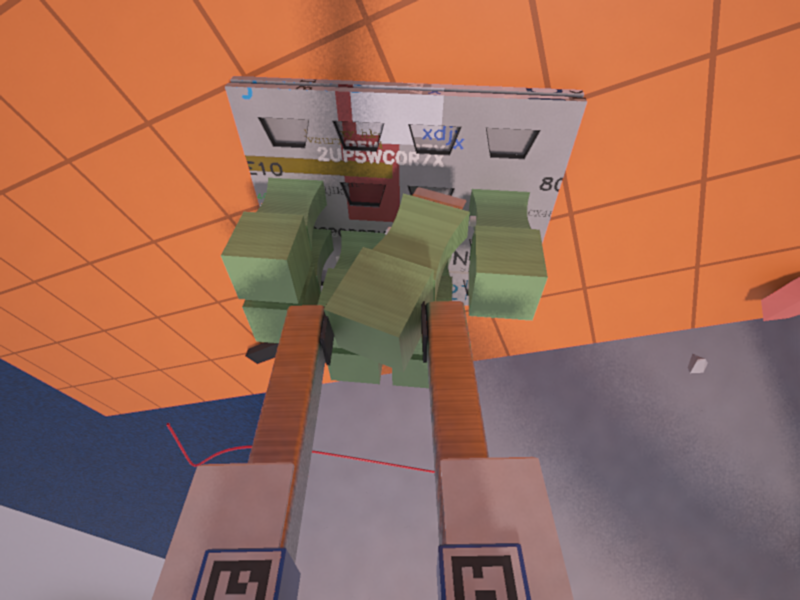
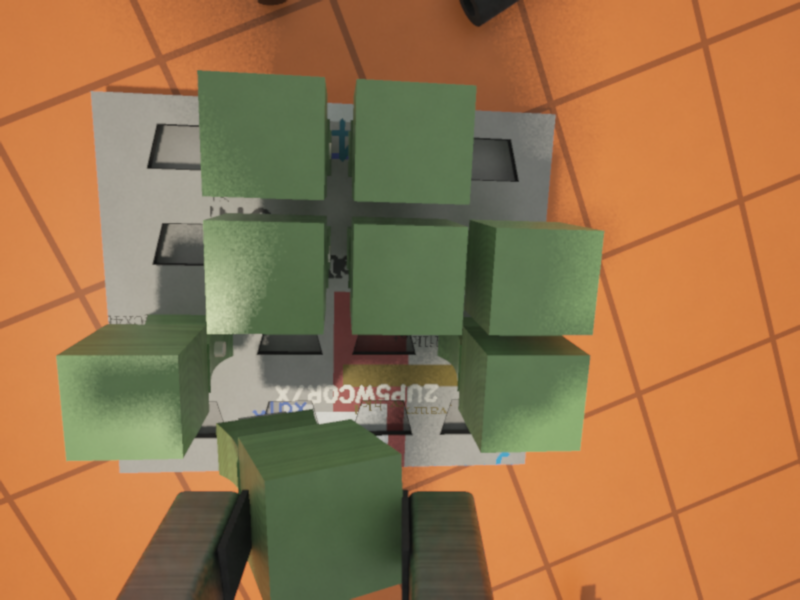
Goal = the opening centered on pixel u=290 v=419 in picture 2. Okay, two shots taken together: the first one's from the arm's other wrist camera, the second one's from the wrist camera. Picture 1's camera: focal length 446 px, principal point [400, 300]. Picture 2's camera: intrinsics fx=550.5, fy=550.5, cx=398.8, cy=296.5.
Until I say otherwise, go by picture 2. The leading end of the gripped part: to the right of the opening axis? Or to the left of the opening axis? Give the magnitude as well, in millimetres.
Left, 7.5 mm
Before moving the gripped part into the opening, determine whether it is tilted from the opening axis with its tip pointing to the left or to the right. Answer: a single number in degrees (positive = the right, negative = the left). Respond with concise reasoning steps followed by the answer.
Tip at [262, 434]
50 mm back along its center line: [310, 497]
If it were straight, that would be at [230, 541]
The difference has a component of 67.7 px to the right
At about 4.75 px/mm, that's 67.7 / 4.75 = 14.3 mm
Its back end leans asin(14.3 / 50) = 17° that way, so its tip points to the left
=> -17
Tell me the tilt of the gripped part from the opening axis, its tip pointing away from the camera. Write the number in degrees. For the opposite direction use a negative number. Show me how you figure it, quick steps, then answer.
Tip at [262, 434]
50 mm back along its center line: [310, 497]
If it were straight, that would be at [230, 541]
The difference has a component of 47.9 px nearer to the camera
At about 4.27 px/mm, that's 47.9 / 4.27 = 11.2 mm
Its back end leans asin(11.2 / 50) = 13° that way, so its tip points further from the camera
=> 13
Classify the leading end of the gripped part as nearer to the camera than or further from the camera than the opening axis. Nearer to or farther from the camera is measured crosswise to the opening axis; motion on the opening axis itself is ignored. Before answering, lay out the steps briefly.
Picture 2: tip at [262, 434], opening at [290, 419]
Picture 1: tip at [442, 204], opening at [433, 140]
Let g be the gap along the axis, d the offset away from picture 2's camera, and s the offset to the right in picture 2
s ≈ -7.5 mm
In picture 2 it looks 5.6 mm out along the axis: 0.42 g + 0.91 d + 0.04 s = 5.6
In picture 1 it looks 24.1 mm out along the axis: 0.49 g - 0.85 d - 0.18 s = 24.1
Solving: g = 32.0 mm, d = -8.3 mm
=> Nearer
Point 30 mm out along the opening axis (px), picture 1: [430, 179]
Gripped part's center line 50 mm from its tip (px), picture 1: [389, 299]
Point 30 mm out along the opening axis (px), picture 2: [281, 460]
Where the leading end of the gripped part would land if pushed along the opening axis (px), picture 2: [275, 393]
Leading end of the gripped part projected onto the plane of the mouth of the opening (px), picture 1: [444, 161]
